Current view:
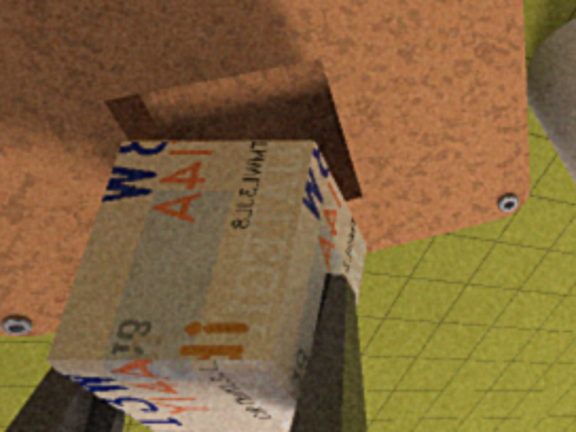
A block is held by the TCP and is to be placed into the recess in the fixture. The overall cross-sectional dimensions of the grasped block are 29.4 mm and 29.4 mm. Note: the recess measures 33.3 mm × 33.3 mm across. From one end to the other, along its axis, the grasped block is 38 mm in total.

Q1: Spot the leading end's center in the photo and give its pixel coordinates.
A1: [257, 194]
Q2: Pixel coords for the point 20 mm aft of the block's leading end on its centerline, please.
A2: [233, 298]
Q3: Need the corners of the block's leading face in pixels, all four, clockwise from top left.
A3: [132, 141], [311, 141], [361, 238], [213, 238]
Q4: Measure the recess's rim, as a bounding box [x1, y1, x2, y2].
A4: [103, 59, 363, 238]
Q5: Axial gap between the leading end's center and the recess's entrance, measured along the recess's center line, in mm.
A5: 11 mm
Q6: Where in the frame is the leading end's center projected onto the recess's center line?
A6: [258, 200]
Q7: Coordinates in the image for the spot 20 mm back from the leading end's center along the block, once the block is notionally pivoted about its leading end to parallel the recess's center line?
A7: [275, 284]
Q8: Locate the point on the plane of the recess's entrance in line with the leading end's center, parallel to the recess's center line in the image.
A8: [248, 149]
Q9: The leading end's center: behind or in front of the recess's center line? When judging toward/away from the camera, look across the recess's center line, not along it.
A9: in front
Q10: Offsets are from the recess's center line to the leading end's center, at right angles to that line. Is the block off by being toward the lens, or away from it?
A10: Toward the lens, 1 mm.
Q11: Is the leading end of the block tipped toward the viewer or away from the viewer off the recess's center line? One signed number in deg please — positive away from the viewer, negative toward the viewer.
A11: -10.9
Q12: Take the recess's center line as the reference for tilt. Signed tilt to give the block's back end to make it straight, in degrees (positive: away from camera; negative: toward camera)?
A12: -10.9°
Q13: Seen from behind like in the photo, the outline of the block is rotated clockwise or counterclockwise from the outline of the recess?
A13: counterclockwise
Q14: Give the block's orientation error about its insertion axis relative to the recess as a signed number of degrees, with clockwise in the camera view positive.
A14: -4.0°
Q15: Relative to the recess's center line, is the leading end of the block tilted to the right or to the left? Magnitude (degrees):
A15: 19.0° right
